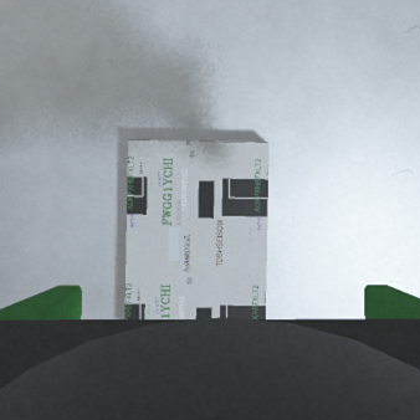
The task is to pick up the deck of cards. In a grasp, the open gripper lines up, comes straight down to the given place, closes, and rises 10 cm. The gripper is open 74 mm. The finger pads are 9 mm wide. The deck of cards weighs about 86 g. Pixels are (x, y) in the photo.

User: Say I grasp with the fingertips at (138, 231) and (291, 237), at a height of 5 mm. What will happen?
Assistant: A finger hits the deck of cards on the way in.
